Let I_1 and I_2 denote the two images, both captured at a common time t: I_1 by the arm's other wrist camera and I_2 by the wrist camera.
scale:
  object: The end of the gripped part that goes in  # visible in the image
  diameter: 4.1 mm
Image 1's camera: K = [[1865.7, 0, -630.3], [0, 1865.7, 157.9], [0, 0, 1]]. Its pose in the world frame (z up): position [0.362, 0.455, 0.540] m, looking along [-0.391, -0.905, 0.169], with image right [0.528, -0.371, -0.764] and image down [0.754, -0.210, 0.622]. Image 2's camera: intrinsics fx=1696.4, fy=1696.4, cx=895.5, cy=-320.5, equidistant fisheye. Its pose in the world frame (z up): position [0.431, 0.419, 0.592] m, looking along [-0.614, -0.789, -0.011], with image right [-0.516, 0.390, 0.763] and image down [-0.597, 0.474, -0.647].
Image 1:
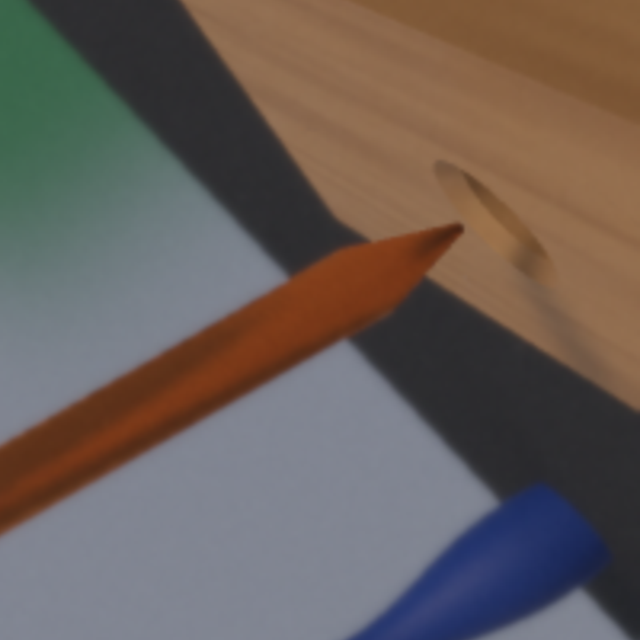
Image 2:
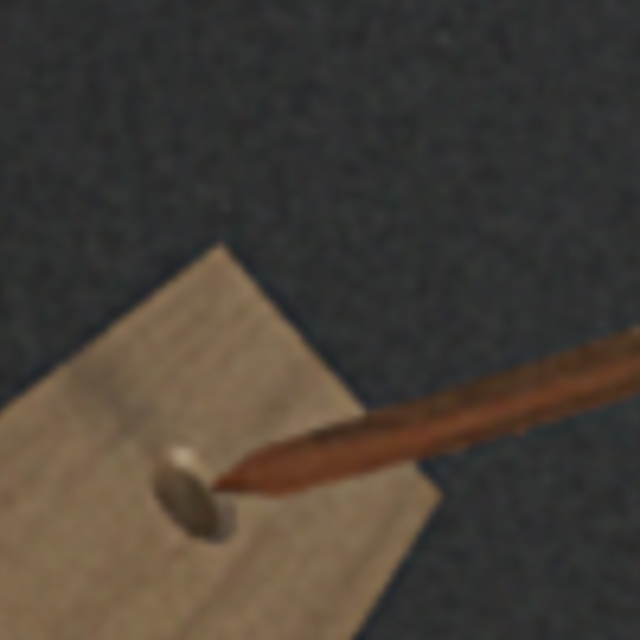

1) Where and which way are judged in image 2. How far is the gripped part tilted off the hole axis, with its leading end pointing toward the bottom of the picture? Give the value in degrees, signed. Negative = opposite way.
-15
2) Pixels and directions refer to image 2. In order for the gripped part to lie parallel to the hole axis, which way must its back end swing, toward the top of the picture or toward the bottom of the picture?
up
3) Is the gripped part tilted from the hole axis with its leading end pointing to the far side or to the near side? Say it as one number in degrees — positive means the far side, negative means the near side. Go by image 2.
10
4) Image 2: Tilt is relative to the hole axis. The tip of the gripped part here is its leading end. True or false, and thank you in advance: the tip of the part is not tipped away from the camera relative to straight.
False
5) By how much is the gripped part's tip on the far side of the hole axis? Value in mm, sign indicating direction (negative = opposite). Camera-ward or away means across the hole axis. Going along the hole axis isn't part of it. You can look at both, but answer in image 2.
1
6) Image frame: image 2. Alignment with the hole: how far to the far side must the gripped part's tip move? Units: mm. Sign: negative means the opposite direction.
-1
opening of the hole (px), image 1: [494, 223]
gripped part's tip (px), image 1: [460, 227]
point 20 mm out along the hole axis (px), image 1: [178, 448]
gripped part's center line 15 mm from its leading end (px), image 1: [223, 362]
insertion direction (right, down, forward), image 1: [0.76, -0.62, -0.17]
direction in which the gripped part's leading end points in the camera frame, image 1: [0.88, -0.47, 0.08]
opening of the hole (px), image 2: [192, 494]
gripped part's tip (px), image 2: [212, 487]
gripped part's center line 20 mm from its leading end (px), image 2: [417, 429]
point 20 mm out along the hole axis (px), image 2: [372, 355]
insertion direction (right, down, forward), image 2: [-0.76, 0.65, 0.01]
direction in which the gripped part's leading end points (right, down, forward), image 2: [-0.88, 0.43, 0.20]
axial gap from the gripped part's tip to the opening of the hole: 1 mm
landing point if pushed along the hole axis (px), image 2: [201, 496]
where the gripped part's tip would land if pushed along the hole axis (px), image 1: [482, 211]
